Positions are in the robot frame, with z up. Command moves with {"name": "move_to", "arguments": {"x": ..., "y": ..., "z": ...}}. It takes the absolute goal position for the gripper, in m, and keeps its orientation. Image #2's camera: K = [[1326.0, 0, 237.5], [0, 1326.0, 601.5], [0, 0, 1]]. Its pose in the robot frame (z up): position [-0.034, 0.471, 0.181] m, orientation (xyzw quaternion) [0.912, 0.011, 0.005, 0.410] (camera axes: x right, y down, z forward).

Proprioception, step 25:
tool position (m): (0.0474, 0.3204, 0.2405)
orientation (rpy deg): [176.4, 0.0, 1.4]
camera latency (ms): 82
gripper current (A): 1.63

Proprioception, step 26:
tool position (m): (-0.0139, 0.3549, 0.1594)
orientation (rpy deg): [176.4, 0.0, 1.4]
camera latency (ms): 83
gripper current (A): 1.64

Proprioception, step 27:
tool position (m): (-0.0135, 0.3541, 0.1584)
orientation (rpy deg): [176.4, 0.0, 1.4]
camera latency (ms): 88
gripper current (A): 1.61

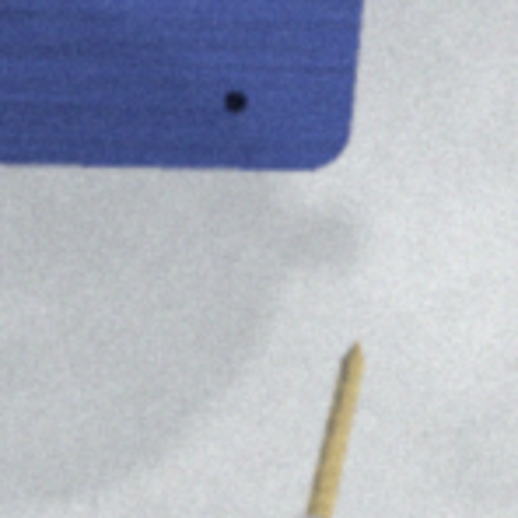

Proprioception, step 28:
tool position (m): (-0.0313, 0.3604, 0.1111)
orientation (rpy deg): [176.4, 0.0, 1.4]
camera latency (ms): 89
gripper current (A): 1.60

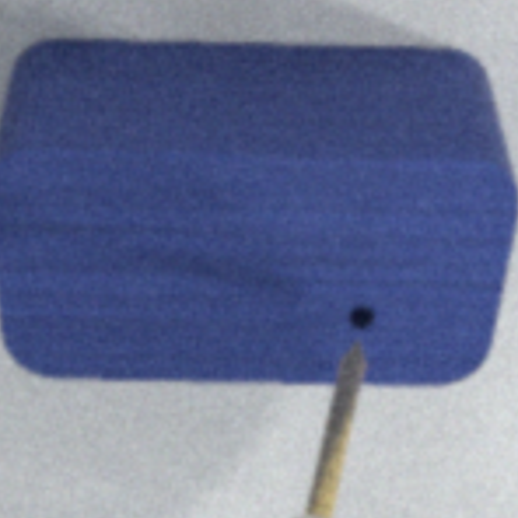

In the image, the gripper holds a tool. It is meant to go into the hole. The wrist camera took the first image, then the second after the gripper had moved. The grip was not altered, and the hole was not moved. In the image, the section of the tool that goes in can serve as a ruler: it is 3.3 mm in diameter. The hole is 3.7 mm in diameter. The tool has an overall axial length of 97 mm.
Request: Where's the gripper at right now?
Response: (-0.0313, 0.3604, 0.1111)
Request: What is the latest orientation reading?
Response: [176.4, 0.0, 1.4]
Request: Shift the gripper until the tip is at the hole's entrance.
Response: {"name": "move_to", "arguments": {"x": -0.0302, "y": 0.3583, "z": 0.1034}}
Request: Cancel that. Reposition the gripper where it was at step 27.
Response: {"name": "move_to", "arguments": {"x": -0.0135, "y": 0.3541, "z": 0.1584}}
